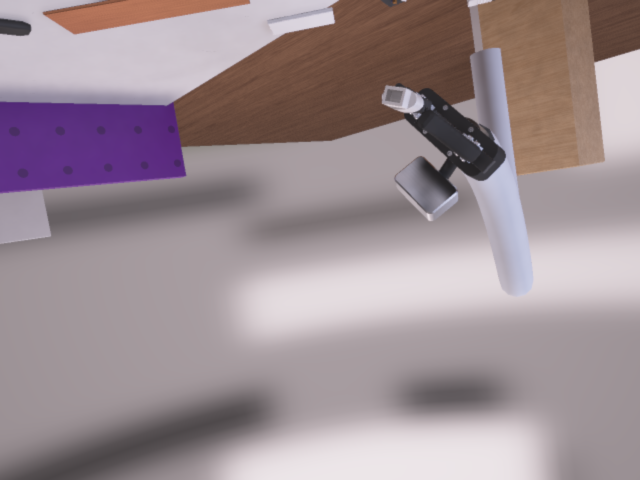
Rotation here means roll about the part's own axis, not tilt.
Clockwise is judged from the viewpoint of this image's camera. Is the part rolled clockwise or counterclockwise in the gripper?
Counterclockwise
